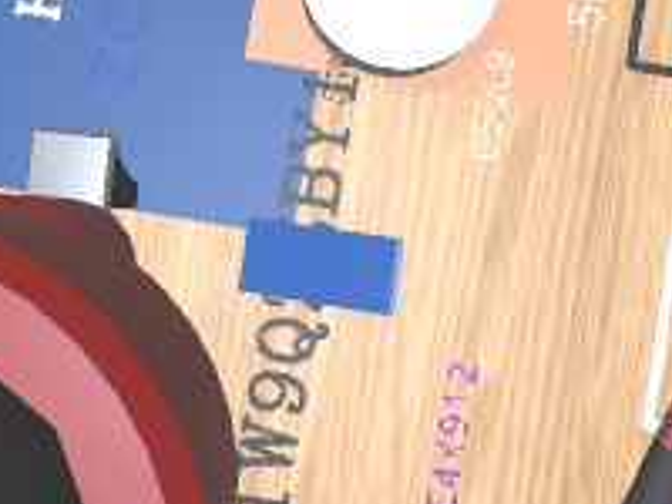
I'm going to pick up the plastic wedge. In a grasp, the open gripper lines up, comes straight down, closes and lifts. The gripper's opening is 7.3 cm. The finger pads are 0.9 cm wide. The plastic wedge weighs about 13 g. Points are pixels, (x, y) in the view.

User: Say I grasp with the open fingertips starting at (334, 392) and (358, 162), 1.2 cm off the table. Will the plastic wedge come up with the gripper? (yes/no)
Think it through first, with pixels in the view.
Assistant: Way in: clear.
The fingers overlap it by 0.4 cm from their tips.
Width at the pads: 2.3 cm
Once gripped, the pads press on it head-on.
Weight: about 13 g
Center of mass: (338, 267), 0.3 cm horizontally from the middle of where it's gripped
The pads can hold that.
Answer: yes
